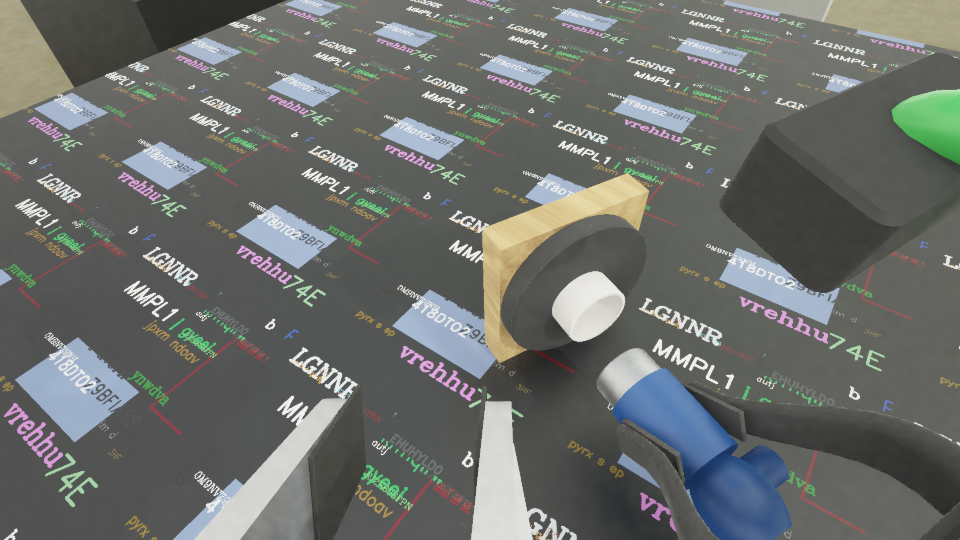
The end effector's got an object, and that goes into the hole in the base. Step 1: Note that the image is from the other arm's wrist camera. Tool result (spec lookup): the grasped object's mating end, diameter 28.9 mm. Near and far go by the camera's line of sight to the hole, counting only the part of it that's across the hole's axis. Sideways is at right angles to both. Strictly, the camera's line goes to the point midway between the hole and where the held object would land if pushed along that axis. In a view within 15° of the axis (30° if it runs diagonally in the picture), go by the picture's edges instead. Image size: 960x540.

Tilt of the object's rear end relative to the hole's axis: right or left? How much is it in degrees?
Right, 1°
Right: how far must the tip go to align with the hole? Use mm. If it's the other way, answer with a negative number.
8.5
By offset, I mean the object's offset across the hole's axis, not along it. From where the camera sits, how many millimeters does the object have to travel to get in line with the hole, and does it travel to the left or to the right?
8.5 mm, to the right
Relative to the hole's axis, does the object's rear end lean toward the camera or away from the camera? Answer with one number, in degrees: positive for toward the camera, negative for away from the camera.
-1
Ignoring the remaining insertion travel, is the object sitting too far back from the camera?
No.
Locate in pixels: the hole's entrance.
[598, 317]
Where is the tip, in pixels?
[619, 368]
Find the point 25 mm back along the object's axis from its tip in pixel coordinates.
[654, 408]
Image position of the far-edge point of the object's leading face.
[625, 374]
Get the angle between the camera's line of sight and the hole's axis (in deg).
64°
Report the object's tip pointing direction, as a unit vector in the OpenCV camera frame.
[-0.51, -0.64, 0.57]
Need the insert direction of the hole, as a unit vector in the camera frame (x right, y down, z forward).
[-0.49, -0.64, 0.59]
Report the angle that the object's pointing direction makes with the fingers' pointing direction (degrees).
32°
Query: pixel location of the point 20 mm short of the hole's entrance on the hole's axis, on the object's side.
[622, 345]
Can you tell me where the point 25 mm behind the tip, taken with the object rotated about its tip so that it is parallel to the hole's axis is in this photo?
[654, 408]
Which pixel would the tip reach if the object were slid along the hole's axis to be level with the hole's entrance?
[582, 324]
